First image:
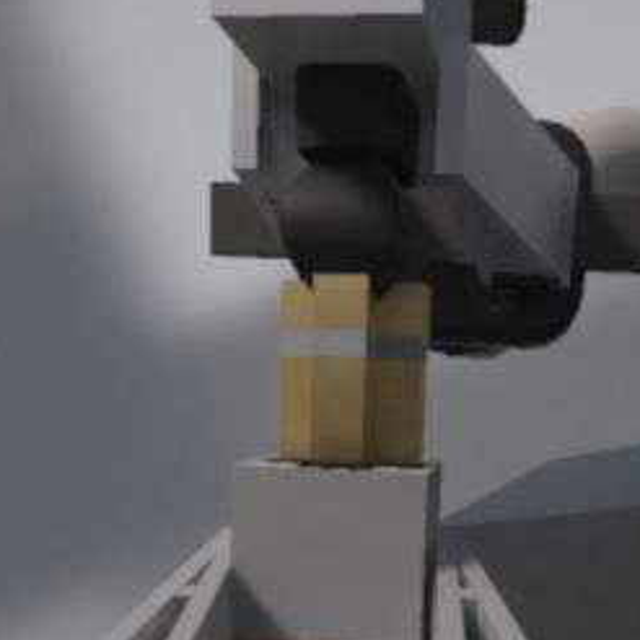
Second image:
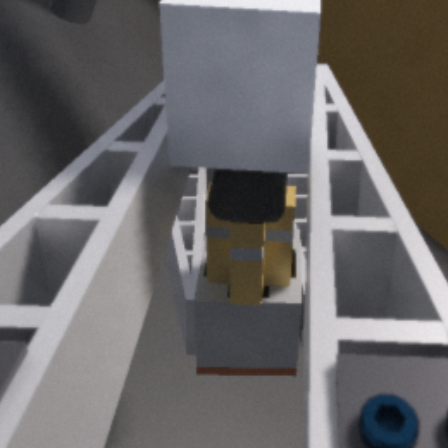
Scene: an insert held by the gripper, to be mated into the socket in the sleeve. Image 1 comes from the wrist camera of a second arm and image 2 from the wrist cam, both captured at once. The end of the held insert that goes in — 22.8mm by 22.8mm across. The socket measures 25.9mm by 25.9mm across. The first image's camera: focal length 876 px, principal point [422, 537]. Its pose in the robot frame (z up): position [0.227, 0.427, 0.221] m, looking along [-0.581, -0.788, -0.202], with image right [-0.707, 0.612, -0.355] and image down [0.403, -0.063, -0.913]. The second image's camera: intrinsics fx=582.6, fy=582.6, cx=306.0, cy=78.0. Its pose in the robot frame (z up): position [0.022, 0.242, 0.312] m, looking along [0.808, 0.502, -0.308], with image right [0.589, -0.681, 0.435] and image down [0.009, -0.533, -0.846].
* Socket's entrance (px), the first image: [346, 463]
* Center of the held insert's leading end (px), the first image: [351, 460]
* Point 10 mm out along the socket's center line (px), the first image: [348, 400]
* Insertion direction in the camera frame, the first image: [-0.04, 0.99, 0.15]
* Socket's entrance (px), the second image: [251, 262]
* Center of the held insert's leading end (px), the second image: [250, 274]
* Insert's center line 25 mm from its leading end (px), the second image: [251, 203]
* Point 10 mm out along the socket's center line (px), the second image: [251, 235]
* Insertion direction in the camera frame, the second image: [-0.06, 0.89, 0.45]
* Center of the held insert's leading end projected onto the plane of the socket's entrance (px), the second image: [250, 274]
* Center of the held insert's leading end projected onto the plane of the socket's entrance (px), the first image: [351, 461]
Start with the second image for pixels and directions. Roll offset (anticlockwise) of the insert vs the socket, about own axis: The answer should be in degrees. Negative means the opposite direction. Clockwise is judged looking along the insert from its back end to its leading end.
-2
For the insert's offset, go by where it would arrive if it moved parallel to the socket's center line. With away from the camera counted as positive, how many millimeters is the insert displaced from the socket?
-4.6 mm
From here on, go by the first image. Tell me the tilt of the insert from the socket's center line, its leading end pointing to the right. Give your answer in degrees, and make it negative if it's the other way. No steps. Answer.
0
